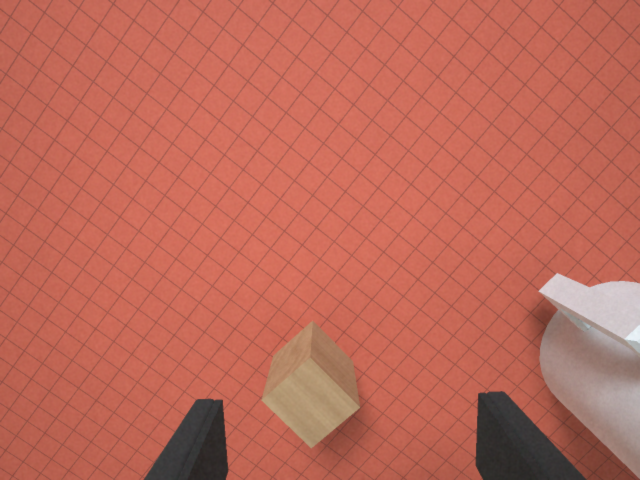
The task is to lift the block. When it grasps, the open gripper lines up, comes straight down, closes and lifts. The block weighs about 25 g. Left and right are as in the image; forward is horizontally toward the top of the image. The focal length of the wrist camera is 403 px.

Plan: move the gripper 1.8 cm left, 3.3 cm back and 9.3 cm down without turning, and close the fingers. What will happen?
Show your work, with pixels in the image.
Open fingertips: [236, 374] and [364, 371]
Their height above the table: 2.2 cm
Way in: clear.
The fingers overlap it by 2.2 cm from their tips.
Width at the pads: 4.3 cm
Once gripped, the pads press on it head-on.
Weight: about 25 g
Center of mass: [312, 378], 0.3 cm horizontally from the middle of where it's gripped
The pads can hold that.
Answer: It's held firmly, and lifts cleanly.

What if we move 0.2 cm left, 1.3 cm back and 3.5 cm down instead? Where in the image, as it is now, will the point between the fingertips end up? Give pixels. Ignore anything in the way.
[336, 401]

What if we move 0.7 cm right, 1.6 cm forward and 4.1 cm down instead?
[363, 316]
